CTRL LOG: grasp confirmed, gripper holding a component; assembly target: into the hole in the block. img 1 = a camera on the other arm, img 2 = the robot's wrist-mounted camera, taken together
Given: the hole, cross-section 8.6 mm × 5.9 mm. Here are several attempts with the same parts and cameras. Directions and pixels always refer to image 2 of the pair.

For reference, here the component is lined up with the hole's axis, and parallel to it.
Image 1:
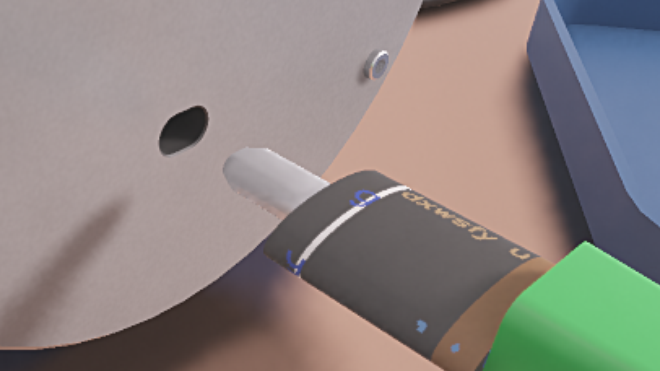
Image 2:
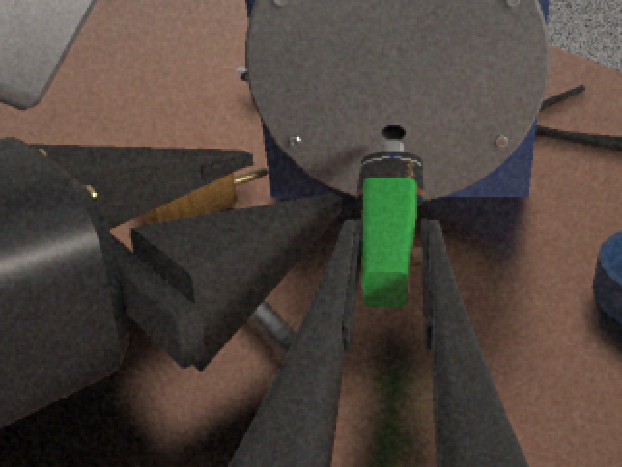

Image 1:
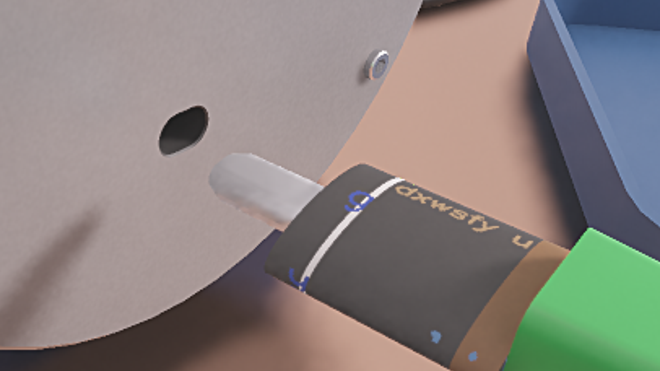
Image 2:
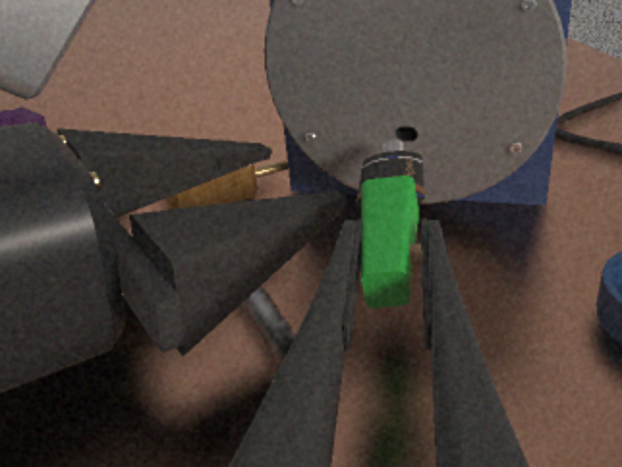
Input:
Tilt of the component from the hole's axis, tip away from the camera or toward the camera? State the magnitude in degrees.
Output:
2° away

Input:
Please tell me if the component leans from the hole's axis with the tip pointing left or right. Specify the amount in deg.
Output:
6° left

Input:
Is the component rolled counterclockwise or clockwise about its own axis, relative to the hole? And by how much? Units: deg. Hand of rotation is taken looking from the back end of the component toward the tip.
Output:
7° counterclockwise
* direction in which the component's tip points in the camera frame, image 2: [-0.02, -0.46, 0.89]
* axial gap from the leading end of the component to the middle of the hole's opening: 1.06 cm

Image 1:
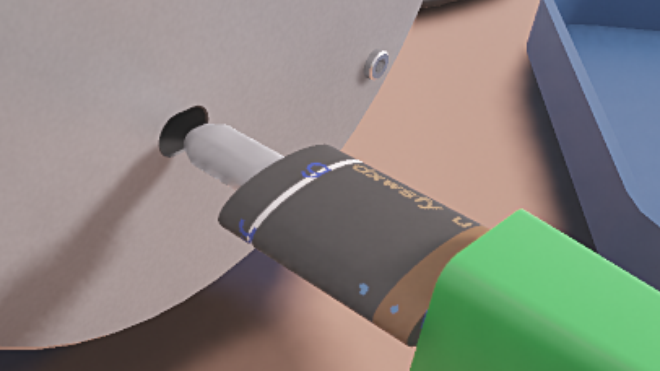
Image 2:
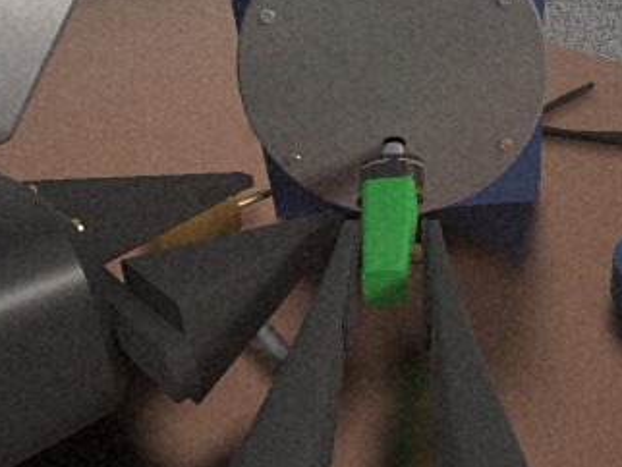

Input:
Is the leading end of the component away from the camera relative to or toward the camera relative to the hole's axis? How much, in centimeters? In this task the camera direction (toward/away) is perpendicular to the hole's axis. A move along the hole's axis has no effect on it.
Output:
0.02 cm toward

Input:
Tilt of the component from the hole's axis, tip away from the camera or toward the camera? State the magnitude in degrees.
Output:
0°

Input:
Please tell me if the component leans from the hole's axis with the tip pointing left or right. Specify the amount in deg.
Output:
0°

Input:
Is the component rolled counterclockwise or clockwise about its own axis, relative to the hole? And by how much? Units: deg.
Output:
0°
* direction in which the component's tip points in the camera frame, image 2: [-0.01, -0.44, 0.90]
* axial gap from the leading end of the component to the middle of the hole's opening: 0.26 cm

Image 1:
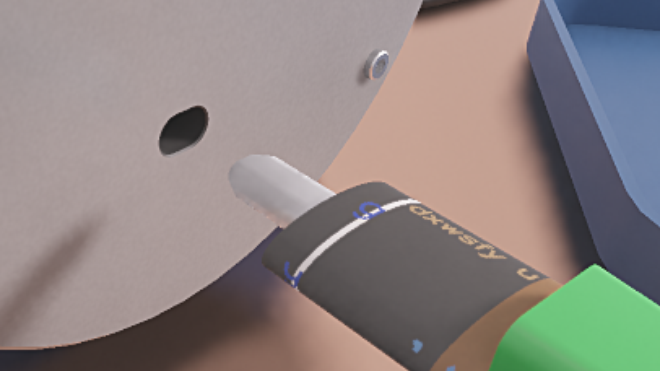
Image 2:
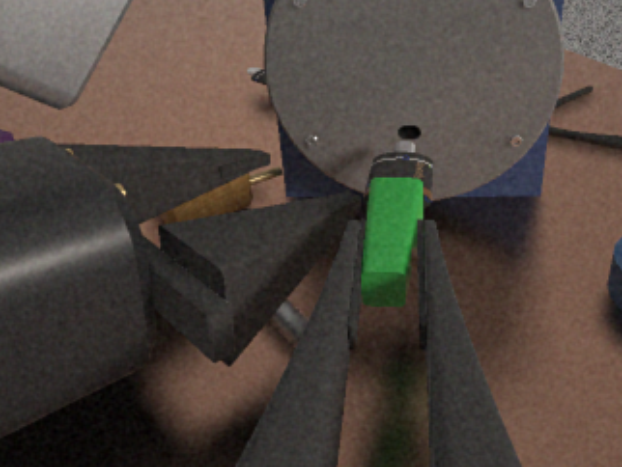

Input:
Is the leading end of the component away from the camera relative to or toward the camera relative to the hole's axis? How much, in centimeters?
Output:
0.07 cm toward

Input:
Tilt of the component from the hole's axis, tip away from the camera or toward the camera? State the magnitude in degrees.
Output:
0°

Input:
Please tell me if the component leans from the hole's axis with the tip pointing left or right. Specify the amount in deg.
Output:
4° right

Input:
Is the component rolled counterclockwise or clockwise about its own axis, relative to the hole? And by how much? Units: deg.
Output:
0°
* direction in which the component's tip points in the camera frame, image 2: [0.05, -0.45, 0.89]
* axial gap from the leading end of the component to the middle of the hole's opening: 1.22 cm

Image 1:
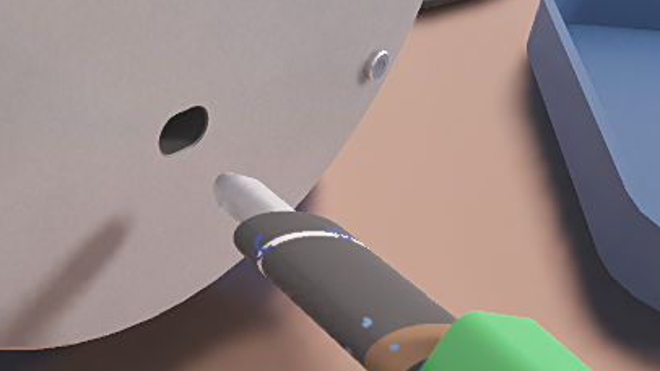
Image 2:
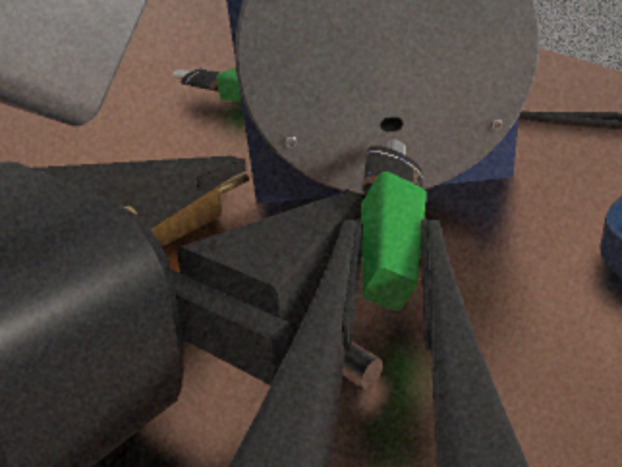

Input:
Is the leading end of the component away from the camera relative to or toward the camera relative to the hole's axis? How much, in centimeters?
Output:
0.38 cm away

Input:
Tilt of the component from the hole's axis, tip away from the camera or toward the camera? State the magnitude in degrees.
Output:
5° away

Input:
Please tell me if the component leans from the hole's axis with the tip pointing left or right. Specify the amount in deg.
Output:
11° right

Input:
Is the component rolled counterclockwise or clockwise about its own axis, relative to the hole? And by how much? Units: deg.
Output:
29° clockwise
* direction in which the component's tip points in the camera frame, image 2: [-0.02, -0.46, 0.89]
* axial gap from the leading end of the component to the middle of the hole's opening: 0.87 cm

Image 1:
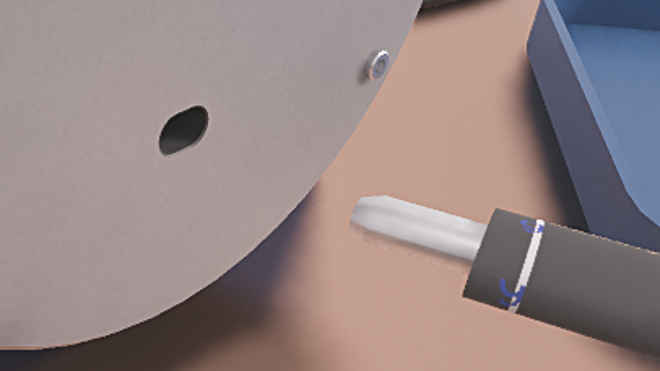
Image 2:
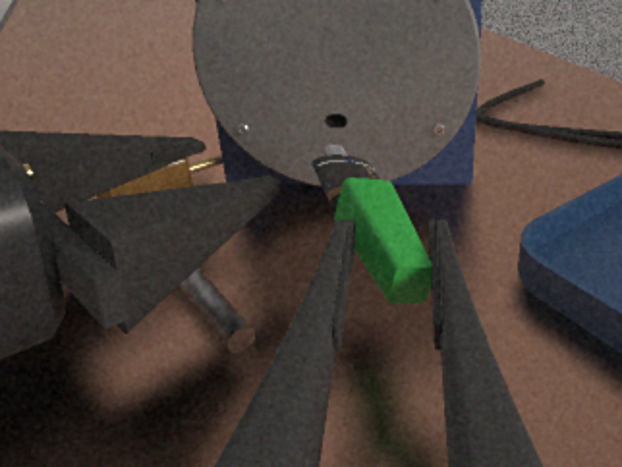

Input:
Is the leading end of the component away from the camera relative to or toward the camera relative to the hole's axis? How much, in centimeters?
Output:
0.13 cm toward

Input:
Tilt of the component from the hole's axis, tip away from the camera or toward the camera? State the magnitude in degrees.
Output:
6° away

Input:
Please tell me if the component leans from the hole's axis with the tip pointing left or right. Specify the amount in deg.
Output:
19° left

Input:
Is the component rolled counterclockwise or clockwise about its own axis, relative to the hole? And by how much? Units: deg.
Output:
15° clockwise
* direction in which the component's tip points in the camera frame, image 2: [-0.36, -0.43, 0.83]
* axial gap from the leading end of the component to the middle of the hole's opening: 2.73 cm
